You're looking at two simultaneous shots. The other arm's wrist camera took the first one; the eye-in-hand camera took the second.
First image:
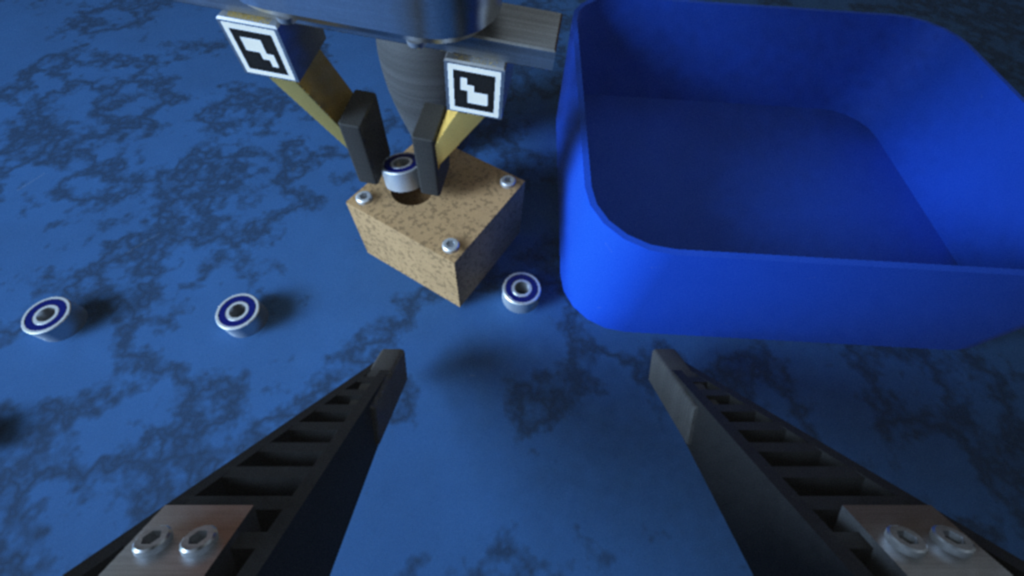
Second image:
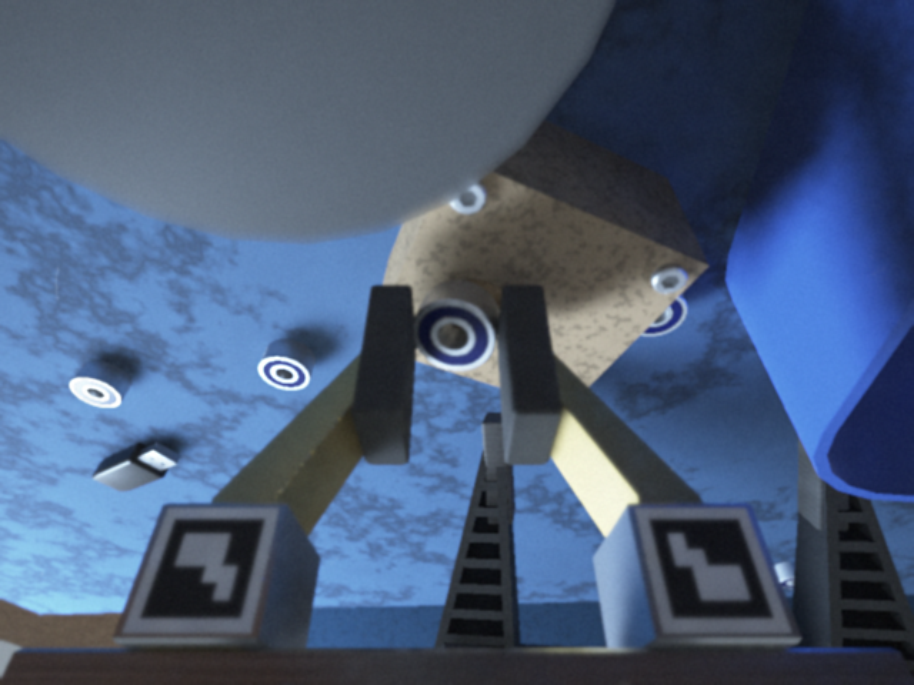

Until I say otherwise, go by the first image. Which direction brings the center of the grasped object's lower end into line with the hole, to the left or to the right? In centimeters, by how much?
0.17 cm right
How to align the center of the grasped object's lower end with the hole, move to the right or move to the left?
right
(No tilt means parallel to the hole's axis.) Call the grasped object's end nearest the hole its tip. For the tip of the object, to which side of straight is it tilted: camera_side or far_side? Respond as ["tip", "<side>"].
["tip", "camera_side"]
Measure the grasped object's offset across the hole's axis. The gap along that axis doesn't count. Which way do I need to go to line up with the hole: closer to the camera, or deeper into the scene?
Closer to the camera.
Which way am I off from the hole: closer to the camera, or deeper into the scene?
Deeper into the scene.
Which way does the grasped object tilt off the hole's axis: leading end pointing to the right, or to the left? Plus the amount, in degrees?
2 degrees right
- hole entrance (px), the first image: (412, 189)
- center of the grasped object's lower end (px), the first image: (406, 180)
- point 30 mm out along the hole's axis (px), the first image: (399, 129)
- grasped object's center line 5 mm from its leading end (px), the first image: (403, 170)
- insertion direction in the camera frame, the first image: [-0.04, 0.51, 0.86]
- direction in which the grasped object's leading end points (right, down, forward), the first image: [0.06, 0.67, 0.74]
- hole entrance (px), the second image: (472, 311)
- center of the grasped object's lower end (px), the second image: (460, 315)
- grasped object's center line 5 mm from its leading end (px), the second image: (456, 328)
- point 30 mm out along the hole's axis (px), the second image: (467, 422)
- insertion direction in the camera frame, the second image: [0.05, -0.72, 0.70]
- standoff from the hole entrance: 0.31 cm
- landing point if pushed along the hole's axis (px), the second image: (460, 306)
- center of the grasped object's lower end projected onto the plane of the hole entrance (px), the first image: (407, 186)
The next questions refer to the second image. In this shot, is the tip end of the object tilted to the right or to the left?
It's tilted to the right.
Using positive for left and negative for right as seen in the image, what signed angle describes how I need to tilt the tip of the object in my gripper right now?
8°
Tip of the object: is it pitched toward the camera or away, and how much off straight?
Away, 11°
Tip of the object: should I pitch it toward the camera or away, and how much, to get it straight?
Toward, 11°
